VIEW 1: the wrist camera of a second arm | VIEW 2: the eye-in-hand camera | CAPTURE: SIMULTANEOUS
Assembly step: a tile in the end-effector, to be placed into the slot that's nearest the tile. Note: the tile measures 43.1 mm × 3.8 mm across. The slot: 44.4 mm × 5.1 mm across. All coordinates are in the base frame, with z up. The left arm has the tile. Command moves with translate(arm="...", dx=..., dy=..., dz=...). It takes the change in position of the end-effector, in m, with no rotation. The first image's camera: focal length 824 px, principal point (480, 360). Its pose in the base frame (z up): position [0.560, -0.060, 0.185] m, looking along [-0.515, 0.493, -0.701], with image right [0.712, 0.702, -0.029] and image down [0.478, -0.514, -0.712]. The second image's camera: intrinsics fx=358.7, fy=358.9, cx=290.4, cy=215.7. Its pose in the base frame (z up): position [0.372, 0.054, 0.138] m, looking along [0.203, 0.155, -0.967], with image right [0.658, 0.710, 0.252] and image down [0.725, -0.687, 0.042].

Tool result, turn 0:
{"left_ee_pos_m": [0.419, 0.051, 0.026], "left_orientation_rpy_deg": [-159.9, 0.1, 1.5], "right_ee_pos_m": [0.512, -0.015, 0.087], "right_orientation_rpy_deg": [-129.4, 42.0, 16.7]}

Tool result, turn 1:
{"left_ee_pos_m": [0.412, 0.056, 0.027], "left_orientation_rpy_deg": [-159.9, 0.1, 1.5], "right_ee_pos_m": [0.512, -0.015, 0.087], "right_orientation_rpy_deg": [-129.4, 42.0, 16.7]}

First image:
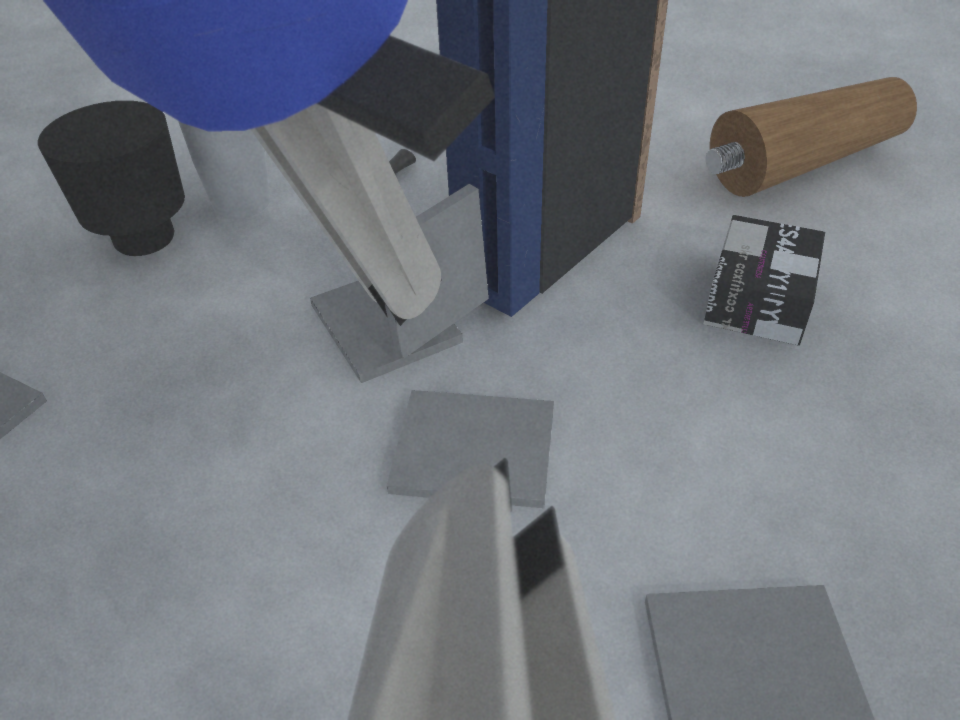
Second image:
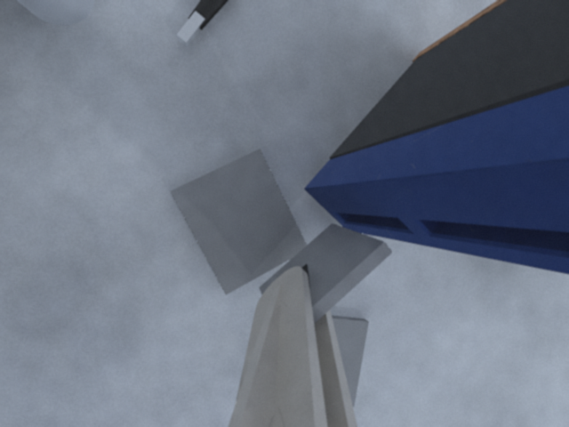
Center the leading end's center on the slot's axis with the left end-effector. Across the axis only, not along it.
translate(arm="left", dx=-0.001, dy=0.000, dz=0.000)
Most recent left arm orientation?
[-159.9, 0.1, 1.5]
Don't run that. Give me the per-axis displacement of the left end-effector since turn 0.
[-0.007, 0.005, 0.001]
